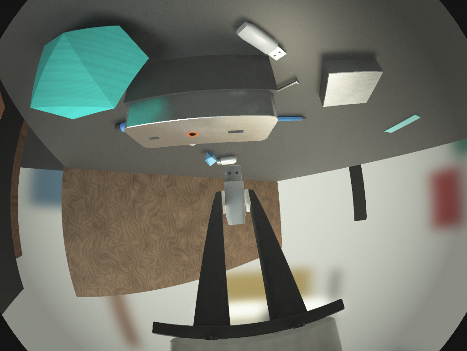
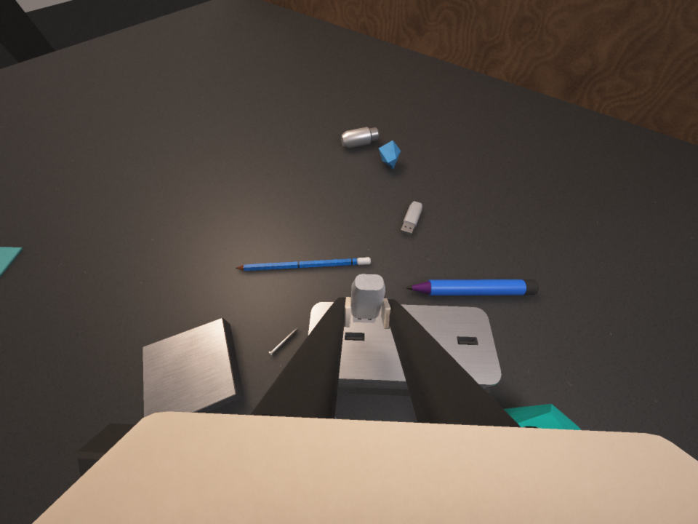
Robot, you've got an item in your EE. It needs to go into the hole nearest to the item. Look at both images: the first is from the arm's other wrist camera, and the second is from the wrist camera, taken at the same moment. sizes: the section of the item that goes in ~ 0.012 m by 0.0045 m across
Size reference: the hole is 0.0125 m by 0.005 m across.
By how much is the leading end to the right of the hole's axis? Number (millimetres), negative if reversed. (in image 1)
-4.8
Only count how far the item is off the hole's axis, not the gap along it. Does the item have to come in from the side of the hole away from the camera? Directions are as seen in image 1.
Yes
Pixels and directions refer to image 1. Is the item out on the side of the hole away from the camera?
Yes
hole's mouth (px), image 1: (236, 131)
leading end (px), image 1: (232, 166)
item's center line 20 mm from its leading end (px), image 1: (234, 192)
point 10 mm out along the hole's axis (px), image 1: (237, 143)
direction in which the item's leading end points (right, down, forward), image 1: [-0.06, -0.98, 0.17]
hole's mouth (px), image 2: (354, 336)
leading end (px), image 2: (364, 318)
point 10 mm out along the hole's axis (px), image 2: (354, 331)
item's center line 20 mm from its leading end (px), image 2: (366, 304)
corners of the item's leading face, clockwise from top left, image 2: (353, 314), (375, 315), (375, 323), (352, 322)
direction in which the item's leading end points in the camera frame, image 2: [0.00, 0.52, 0.86]
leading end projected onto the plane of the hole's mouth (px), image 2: (362, 333)
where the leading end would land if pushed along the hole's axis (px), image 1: (230, 132)
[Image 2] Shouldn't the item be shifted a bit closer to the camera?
Yes
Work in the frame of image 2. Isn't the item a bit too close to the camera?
No
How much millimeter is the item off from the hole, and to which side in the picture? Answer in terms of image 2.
4.5 mm to the right
